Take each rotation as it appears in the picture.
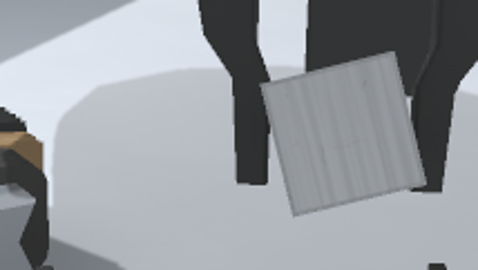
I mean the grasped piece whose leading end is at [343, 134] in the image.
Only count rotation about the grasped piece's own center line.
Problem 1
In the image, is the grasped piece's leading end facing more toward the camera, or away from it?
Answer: Toward

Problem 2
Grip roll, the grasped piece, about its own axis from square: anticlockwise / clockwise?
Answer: Anticlockwise

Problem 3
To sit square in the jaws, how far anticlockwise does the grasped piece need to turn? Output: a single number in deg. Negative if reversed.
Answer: -16
